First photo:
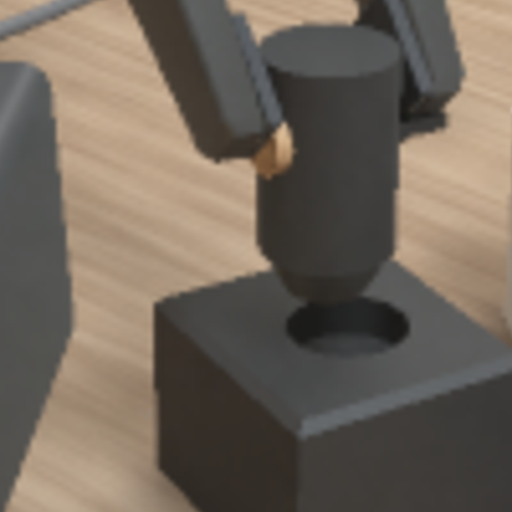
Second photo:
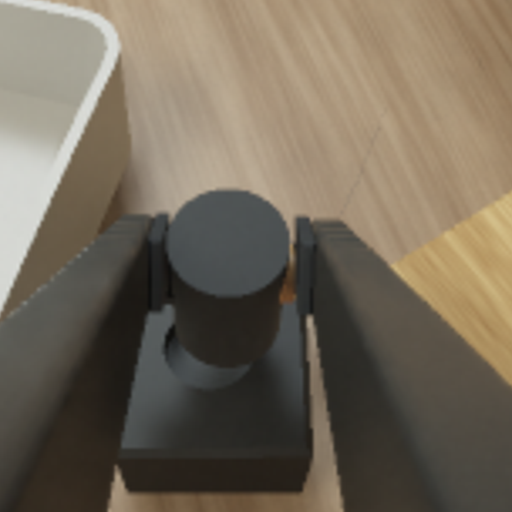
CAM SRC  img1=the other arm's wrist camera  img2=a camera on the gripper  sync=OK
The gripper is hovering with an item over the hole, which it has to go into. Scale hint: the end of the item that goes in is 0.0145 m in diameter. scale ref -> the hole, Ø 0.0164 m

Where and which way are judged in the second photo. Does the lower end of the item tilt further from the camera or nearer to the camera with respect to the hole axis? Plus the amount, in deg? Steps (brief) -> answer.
If it were straight, the item would be seen about 24° from end-on
It's seen about 24° from end-on
Its upper end leans 24 - 24 = 0°
=> 0°

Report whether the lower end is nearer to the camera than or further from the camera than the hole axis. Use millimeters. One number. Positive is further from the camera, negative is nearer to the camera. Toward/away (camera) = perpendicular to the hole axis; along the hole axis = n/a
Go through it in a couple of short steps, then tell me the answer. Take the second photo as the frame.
The second photo: lower end at (226, 333), hole at (209, 347)
The first photo: lower end at (326, 284), hole at (347, 325)
Let g be the gap along the axis, d the offset away from the second photo's camera, and s the offset to the right in the second photo
s ≈ 3.1 mm
In the second photo it looks 2.3 mm out along the axis: 0.39 g + 0.92 d - 0.02 s = 2.3
In the first photo it looks 5.3 mm out along the axis: 0.87 g - 0.42 d - 0.25 s = 5.3
Solving: g = 6.8 mm, d = -0.3 mm
=> -0.3

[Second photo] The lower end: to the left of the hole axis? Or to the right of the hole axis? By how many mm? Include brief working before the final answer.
Lower end at (226, 333), hole at (209, 347)
Gap along the axis ≈ 6.9 mm
Pushed straight in, it lands at (226, 348)
Its miss has a component of 17.4 px to the right
Scale that way ≈ 5.58 px/mm
Offset = 17.4 / 5.58 = 3.1 mm
=> Right, 3.1 mm
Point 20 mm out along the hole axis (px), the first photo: (350, 189)
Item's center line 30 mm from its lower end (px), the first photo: (329, 71)
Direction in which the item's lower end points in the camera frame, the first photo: [-0.06, 0.92, 0.40]
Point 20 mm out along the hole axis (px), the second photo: (207, 299)
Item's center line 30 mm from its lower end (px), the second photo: (228, 250)
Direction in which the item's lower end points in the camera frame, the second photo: [-0.03, 0.48, 0.88]
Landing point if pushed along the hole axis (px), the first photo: (326, 330)
